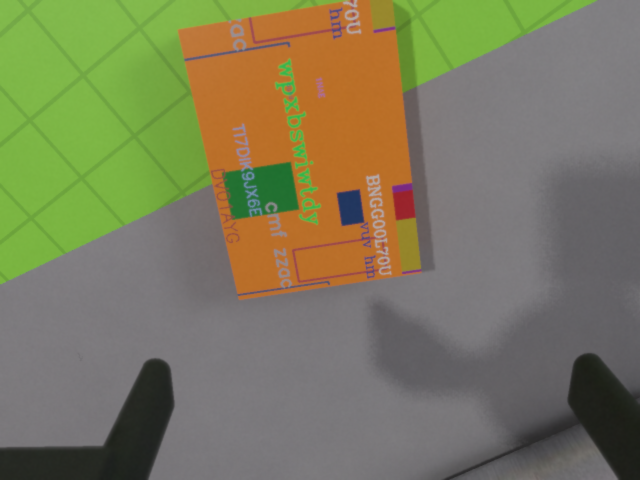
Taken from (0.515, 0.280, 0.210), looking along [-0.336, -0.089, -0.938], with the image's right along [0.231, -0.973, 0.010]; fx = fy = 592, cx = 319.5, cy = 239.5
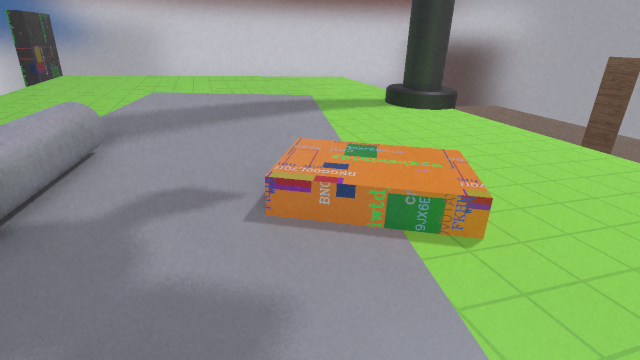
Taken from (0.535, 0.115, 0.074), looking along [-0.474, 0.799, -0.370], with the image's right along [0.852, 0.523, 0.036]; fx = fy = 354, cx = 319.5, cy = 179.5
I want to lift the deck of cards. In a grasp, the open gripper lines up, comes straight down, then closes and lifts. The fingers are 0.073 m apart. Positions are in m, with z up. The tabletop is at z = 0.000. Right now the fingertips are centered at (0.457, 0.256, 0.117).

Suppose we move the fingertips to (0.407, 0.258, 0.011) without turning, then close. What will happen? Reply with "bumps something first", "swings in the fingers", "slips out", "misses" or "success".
misses
